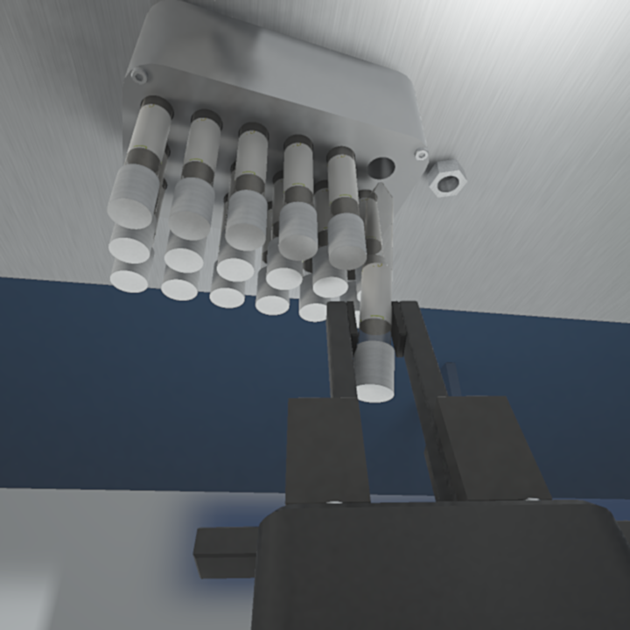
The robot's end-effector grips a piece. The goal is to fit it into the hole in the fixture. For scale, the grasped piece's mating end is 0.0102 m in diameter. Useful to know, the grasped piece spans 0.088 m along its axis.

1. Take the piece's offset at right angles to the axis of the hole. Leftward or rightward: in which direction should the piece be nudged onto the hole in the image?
Rightward
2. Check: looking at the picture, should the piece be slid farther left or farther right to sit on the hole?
Farther right
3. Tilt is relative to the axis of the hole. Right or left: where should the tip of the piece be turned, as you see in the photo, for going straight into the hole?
left
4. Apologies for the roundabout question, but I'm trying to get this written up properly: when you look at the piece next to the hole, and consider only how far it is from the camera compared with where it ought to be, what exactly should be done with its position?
Move it closer to the camera
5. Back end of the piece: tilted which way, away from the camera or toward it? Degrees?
Toward the camera, 2°
